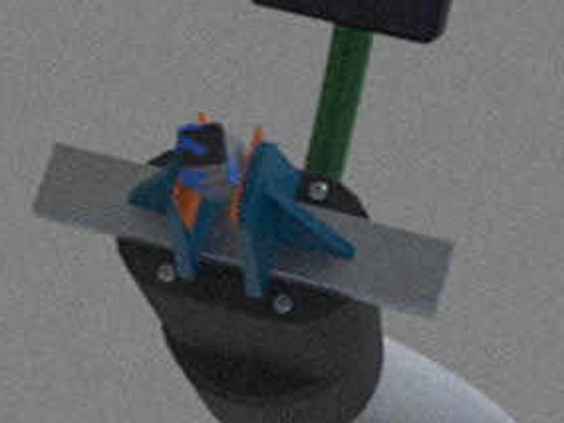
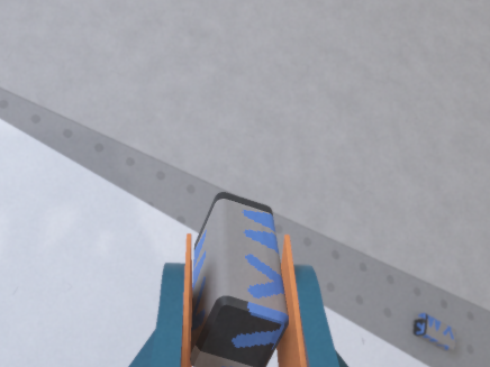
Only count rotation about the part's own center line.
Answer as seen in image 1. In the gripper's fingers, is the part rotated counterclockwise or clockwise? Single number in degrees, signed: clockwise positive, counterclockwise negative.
-20
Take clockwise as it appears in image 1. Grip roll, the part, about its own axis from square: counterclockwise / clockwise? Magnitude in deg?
Counterclockwise, 20°
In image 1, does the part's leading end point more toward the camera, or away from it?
Toward
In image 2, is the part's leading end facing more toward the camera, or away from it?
Away
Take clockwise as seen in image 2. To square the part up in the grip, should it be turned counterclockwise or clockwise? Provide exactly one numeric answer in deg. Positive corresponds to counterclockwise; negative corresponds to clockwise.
+20
